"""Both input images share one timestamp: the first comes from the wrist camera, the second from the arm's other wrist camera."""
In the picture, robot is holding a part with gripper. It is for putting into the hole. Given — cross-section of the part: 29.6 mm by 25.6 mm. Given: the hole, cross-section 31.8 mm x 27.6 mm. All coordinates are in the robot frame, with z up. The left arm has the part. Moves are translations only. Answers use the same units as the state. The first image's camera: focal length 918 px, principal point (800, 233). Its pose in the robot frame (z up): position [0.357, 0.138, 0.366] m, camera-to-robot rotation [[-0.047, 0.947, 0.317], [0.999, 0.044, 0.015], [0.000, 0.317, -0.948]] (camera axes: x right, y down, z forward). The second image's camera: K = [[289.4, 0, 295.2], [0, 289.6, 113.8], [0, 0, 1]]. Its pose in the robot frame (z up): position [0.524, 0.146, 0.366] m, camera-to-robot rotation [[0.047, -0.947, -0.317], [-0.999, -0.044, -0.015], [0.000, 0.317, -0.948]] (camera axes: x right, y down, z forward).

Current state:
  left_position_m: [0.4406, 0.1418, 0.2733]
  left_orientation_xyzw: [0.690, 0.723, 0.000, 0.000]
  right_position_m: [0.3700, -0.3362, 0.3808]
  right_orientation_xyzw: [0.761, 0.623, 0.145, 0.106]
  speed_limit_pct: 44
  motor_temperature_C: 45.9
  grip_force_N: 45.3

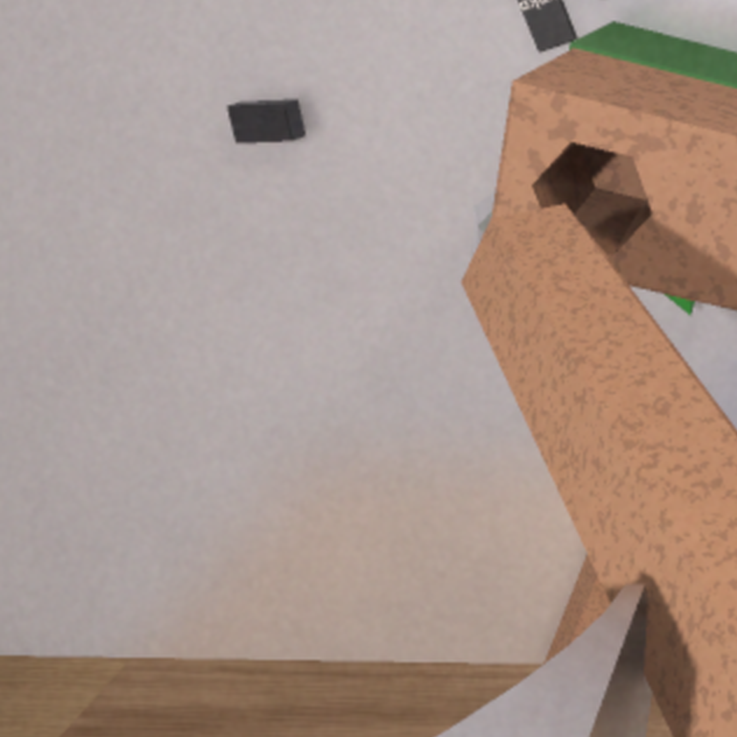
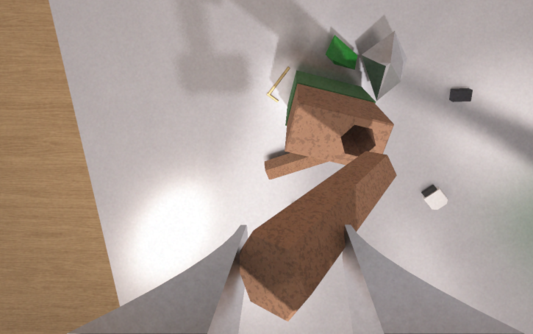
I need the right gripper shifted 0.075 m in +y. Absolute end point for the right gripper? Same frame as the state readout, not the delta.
[0.3700, -0.2612, 0.3808]
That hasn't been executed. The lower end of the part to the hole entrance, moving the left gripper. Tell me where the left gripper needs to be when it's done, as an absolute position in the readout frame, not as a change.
[0.4410, 0.1436, 0.2244]
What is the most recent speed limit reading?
44%
